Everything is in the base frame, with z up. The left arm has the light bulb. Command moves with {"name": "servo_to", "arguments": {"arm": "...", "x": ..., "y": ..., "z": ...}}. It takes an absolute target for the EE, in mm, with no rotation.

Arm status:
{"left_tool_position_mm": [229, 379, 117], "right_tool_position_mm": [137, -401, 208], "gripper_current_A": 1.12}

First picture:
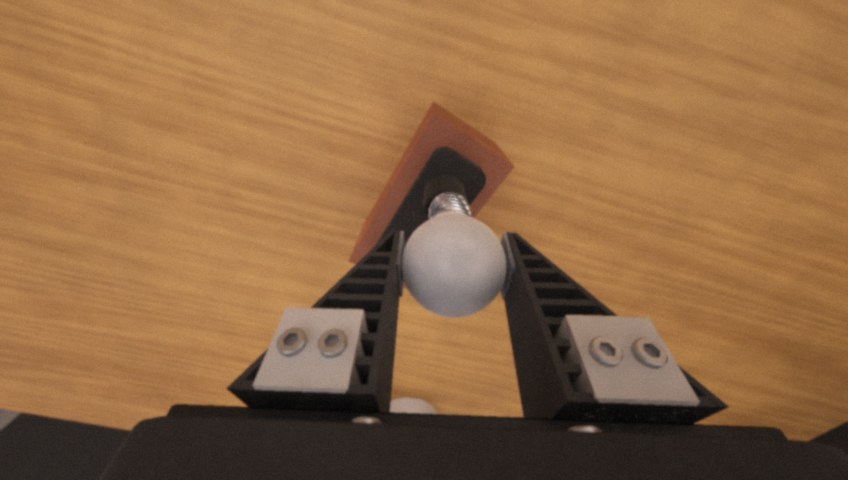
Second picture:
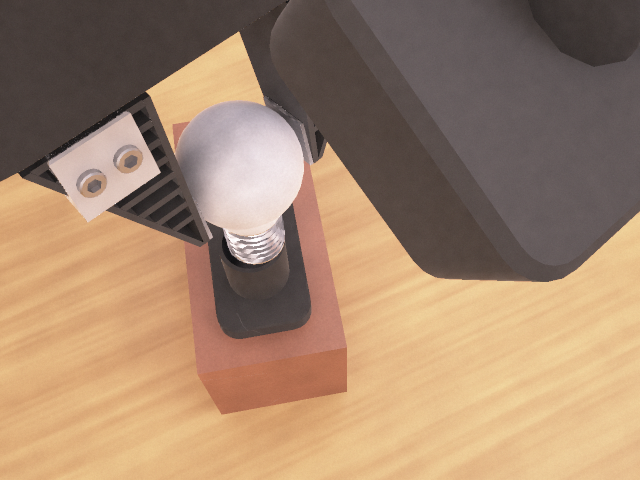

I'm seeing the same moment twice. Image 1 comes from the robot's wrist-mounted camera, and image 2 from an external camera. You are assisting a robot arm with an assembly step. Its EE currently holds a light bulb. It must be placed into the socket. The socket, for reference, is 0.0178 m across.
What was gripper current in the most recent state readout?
1.12 A
